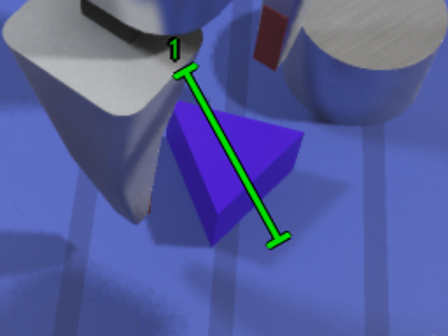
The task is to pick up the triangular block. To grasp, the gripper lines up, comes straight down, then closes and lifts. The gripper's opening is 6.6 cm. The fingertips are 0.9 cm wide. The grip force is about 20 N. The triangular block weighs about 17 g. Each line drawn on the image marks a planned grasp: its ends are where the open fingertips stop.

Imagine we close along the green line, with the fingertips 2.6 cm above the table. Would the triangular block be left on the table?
Yes.
